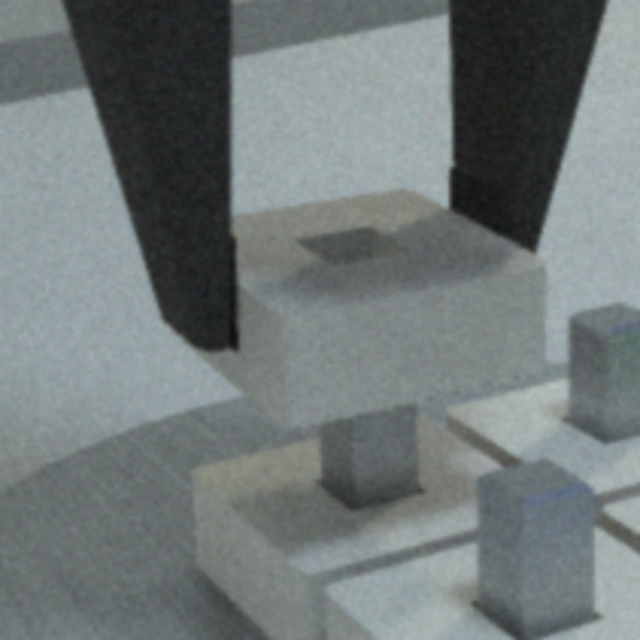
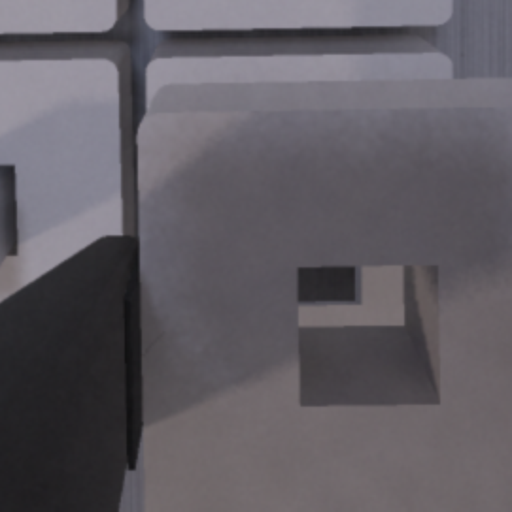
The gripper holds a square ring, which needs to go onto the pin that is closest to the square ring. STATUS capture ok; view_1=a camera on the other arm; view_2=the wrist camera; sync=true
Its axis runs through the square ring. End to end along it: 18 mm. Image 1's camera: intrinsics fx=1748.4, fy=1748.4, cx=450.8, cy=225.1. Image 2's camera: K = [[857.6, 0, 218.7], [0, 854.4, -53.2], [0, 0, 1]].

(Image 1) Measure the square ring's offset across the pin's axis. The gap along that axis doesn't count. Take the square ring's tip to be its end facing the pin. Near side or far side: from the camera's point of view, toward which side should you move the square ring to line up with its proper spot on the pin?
Far side

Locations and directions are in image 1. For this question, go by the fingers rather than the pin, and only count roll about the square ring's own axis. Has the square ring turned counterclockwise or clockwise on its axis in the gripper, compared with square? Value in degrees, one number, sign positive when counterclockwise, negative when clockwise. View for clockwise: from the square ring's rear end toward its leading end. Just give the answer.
0

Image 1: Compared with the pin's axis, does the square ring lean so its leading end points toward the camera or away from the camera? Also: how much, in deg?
Away, 2°
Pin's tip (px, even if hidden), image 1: (366, 370)
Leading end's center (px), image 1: (352, 349)
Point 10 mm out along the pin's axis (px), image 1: (364, 313)
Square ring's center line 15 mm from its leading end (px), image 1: (352, 264)
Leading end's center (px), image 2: (344, 268)
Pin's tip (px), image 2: (315, 263)
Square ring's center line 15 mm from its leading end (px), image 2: (363, 321)
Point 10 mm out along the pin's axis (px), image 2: (324, 299)
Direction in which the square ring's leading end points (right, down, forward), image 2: [0.01, -0.01, 1.00]
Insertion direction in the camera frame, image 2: [0.01, -0.06, 1.00]
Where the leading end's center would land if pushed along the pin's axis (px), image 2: (339, 252)
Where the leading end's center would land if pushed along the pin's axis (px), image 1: (353, 376)
